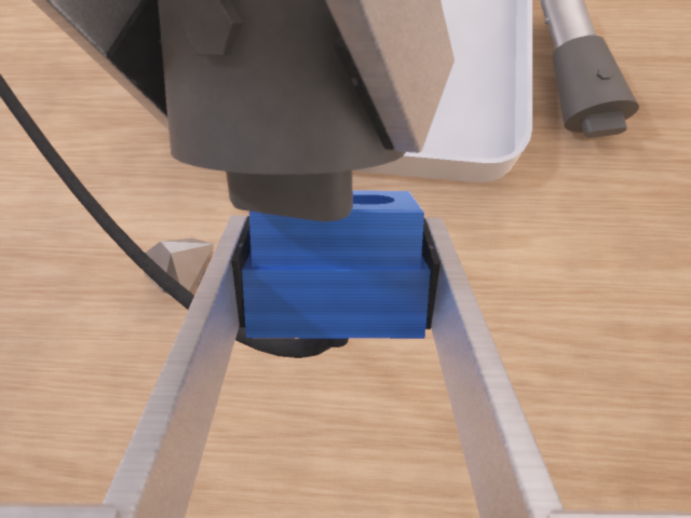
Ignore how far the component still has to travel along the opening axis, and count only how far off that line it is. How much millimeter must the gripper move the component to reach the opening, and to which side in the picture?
7.9 mm to the right
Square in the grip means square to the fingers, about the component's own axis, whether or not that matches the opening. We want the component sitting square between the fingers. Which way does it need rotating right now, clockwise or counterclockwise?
It needs rotating clockwise, by 5.3°.
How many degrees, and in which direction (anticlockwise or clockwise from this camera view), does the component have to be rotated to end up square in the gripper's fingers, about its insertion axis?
5.3°, clockwise
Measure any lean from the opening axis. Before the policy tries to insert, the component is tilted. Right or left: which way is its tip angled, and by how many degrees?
Right, 2.7 degrees
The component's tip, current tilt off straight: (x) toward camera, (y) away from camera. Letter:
y
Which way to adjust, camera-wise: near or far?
Far.
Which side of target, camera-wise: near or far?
Near.
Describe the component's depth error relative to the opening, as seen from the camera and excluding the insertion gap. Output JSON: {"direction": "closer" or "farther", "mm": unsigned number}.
{"direction": "closer", "mm": 14.0}
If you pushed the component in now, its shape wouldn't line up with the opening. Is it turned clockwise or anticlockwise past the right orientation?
It's turned clockwise past it.
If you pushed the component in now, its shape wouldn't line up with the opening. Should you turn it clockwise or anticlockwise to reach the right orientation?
Turn it anticlockwise.
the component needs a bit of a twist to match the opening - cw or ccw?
ccw
